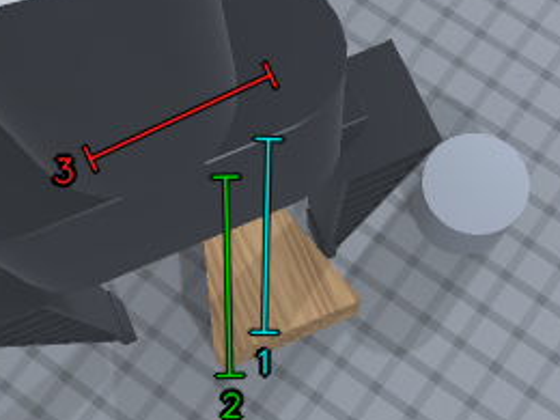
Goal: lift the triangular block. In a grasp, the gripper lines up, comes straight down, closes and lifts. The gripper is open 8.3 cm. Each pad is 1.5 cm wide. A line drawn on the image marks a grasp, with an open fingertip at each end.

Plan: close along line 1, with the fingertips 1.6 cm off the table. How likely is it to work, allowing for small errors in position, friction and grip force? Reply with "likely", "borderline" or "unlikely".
unlikely
